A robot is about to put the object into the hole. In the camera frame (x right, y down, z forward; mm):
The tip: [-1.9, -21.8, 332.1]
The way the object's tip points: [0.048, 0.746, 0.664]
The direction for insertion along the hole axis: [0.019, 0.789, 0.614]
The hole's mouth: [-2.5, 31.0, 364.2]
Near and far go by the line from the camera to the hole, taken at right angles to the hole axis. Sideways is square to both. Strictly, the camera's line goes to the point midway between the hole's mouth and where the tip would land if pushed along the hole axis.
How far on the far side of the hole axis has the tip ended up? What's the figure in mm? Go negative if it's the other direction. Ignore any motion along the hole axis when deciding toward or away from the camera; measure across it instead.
7.0
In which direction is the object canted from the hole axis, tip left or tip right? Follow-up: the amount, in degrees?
right, 2 deg
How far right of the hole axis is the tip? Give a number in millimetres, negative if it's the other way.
1.9
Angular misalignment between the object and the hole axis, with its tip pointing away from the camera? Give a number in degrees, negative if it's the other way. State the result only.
4
